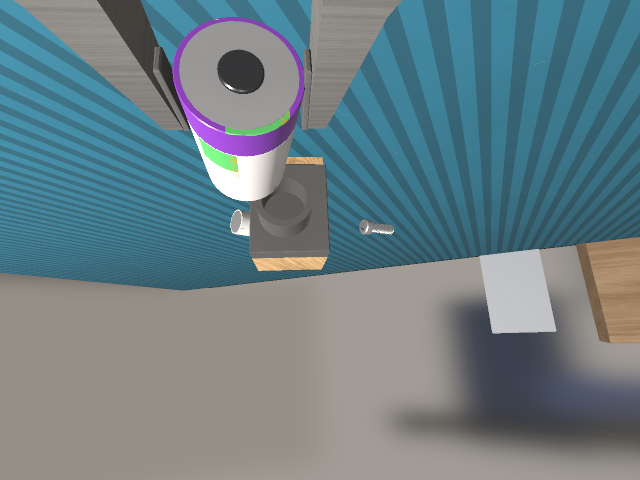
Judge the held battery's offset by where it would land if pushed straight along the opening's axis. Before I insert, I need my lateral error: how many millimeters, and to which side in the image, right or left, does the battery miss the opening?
14.0 mm, left

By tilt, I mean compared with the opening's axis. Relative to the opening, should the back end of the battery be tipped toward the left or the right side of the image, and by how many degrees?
Toward the left side, 5 degrees

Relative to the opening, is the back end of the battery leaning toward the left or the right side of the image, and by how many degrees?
Toward the right side, 5 degrees

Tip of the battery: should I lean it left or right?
Right.

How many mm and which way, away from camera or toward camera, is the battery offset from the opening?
16.9 mm toward the camera.

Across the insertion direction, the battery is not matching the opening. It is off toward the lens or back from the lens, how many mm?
Toward the lens, 16.9 mm.

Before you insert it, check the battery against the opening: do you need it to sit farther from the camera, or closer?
Farther

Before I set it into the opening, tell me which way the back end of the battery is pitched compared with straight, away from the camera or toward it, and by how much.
Toward the camera by 7°

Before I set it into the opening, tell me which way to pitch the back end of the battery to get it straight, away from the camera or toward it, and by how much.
Away from the camera by 7°

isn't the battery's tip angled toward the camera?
no
